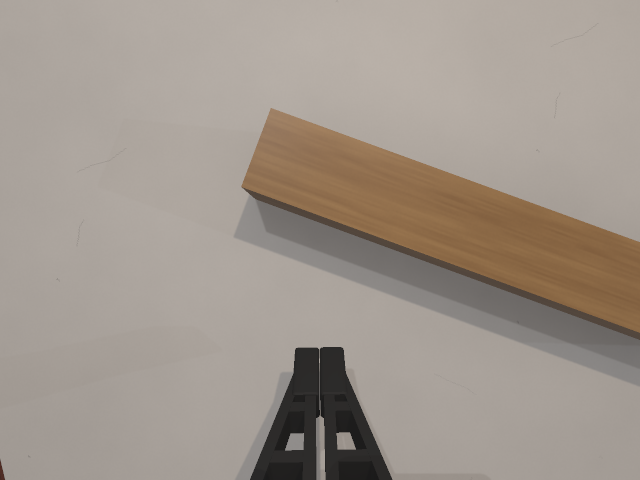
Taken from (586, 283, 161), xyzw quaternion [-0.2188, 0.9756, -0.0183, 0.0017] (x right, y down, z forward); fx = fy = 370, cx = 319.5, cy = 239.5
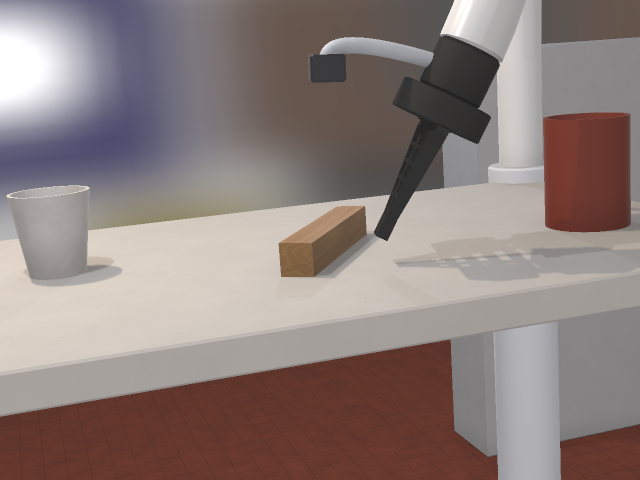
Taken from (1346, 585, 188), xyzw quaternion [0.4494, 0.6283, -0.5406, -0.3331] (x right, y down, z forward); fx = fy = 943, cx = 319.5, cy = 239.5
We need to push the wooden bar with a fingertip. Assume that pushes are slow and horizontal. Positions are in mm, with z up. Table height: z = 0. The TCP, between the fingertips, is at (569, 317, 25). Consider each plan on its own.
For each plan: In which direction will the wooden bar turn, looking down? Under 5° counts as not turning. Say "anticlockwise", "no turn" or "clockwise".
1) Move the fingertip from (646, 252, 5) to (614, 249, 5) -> no turn
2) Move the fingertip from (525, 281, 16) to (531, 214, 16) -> anticlockwise
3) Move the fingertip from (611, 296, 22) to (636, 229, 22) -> clockwise
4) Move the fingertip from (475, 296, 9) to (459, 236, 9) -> anticlockwise
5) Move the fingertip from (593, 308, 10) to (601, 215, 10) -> clockwise
